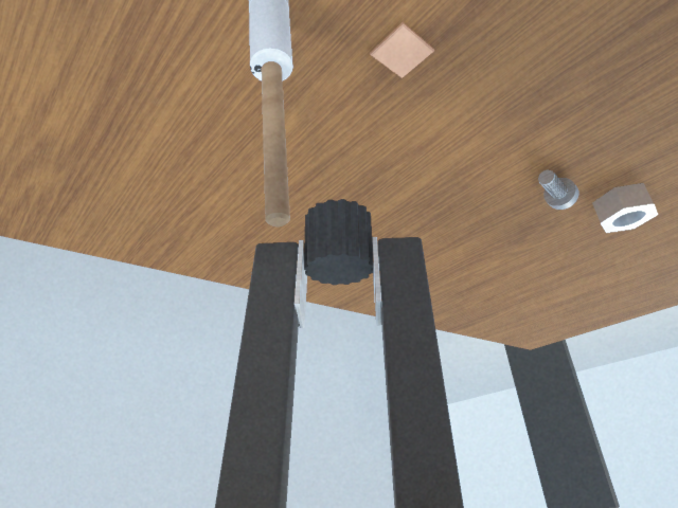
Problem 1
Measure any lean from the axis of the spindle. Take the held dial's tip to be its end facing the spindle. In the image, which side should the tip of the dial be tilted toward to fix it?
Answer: Left
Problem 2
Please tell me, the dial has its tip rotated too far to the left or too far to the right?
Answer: Too far to the right.
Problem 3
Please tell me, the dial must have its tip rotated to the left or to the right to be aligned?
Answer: To the left.
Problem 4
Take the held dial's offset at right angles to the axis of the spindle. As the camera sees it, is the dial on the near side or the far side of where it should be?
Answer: the near side
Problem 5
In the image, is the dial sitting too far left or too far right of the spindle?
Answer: Right
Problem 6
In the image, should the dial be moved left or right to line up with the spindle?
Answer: Left
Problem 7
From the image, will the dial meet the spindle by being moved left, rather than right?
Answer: Yes
